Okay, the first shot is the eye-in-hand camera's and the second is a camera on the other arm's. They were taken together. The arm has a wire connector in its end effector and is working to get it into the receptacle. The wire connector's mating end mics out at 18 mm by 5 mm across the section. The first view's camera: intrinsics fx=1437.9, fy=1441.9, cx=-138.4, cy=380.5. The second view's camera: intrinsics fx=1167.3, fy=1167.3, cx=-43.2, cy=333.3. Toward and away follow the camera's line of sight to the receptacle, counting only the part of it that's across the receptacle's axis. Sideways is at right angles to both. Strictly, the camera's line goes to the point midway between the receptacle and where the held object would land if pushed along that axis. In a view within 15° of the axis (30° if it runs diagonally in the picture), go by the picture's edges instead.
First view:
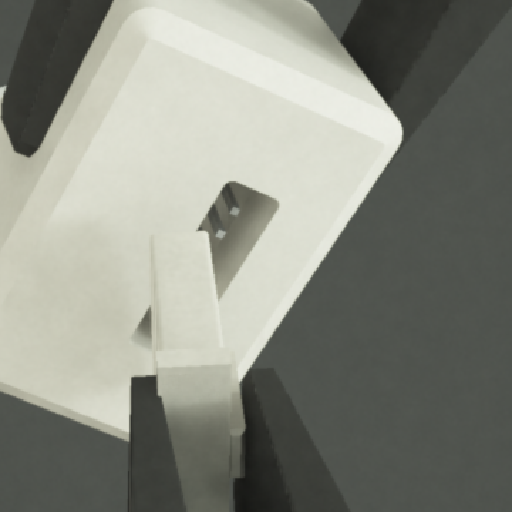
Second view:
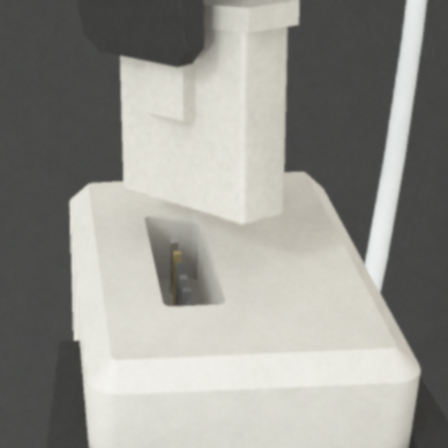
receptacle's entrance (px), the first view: (202, 275)
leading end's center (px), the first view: (179, 313)
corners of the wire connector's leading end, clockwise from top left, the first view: (148, 232), (208, 228), (207, 386), (153, 389)
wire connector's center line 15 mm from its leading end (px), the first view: (191, 426)
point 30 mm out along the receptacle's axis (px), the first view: (267, 461)
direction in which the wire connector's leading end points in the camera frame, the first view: [0.10, -0.65, 0.75]
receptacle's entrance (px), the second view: (182, 256)
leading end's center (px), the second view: (199, 201)
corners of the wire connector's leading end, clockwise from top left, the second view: (122, 189), (161, 180), (285, 215), (242, 226)
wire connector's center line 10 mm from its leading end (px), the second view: (198, 97)
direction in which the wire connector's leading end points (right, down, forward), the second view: [0.08, 0.93, 0.36]
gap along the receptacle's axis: 0.005 m
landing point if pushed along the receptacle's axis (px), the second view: (197, 244)
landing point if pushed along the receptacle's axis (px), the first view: (172, 289)
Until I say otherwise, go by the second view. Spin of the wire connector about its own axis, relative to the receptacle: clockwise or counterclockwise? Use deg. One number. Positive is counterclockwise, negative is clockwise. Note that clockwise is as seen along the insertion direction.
31.4
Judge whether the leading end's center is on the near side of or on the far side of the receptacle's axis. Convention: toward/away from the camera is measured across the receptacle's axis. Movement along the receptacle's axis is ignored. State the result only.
far side
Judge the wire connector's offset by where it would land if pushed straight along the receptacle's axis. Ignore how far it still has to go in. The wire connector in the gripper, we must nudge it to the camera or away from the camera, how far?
To the camera, 3 mm.
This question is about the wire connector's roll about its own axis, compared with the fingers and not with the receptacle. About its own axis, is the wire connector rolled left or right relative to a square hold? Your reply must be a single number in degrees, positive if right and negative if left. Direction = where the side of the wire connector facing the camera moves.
3.1
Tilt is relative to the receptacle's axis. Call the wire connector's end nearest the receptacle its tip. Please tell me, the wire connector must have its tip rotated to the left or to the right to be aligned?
To the left.
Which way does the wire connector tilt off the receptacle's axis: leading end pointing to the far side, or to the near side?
near side
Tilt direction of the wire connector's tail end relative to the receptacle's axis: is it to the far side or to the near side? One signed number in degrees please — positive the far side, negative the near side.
9.9
